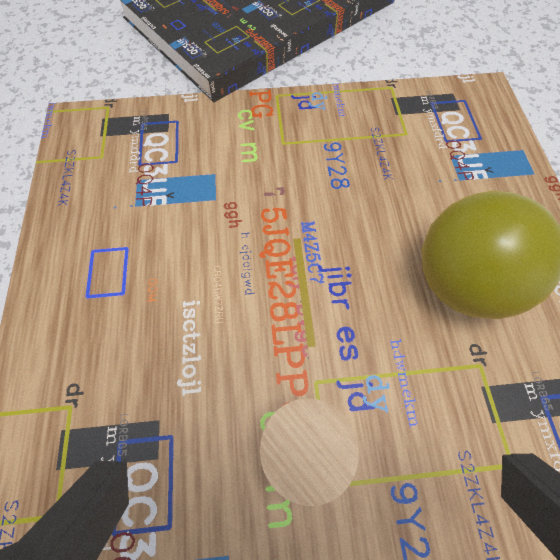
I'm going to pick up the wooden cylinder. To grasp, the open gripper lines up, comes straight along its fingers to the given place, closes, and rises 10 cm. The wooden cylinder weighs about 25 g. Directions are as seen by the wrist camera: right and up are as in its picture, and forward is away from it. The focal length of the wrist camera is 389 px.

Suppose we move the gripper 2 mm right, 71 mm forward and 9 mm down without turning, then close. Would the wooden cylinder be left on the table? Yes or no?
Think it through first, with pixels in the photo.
Open fingertips: [192, 421] and [419, 417]
Their height above the table: 16 mm
Way in: clear.
The fingers overlap it by 20 mm from their tips.
Width at the pads: 41 mm
Once gripped, the pads press on it head-on.
Weight: about 25 g
Center of mass: [307, 450]
The pads can hold that.
Answer: No

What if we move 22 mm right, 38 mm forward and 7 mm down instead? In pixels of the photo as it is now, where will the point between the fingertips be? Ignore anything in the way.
[362, 445]

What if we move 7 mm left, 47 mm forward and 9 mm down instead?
[286, 440]

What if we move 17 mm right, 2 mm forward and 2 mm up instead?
[371, 467]

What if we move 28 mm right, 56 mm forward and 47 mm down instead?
[367, 523]
